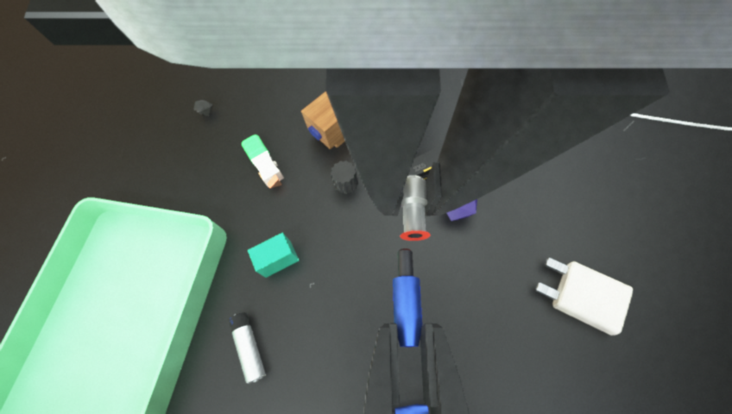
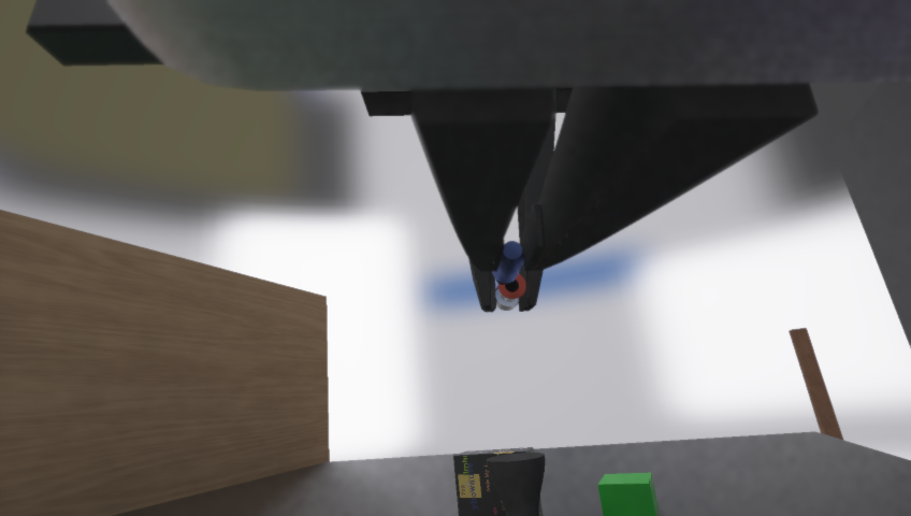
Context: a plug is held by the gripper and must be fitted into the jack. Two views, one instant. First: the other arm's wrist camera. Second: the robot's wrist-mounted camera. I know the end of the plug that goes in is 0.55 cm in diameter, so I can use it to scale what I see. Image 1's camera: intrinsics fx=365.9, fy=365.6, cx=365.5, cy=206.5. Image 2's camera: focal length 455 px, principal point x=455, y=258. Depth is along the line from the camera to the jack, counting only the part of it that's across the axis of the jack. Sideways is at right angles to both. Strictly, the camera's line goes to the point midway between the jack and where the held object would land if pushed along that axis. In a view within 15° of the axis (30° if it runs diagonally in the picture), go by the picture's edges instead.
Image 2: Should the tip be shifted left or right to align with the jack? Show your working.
Tip at x=502, y=278, jack at x=511, y=285
Gap along the axis ≈ 6.0 mm
Pushed straight in, it lands at x=501, y=282
Its miss has a component of 11.0 px left
Scale that way ≈ 2.51 px/mm
Offset = 11.0 / 2.51 = 4.4 mm
=> right

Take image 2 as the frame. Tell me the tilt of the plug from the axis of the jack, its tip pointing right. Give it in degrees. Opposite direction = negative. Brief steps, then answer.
Tip at x=502, y=278
30 mm back along its center line: x=511, y=253
If it were straight, that would be at x=511, y=253
The difference has a component of 0.0 px left
At about 3.08 px/mm, that's 0.0 / 3.08 = 0.0 mm
Its rear end leans asin(0.0 / 30) = 0° that way
=> 0
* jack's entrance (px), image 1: x=415, y=235
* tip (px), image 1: x=404, y=250
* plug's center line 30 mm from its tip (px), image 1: x=408, y=335
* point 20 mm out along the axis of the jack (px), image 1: x=418, y=288
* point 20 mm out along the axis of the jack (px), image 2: x=518, y=270
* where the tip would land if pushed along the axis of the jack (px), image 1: x=404, y=234
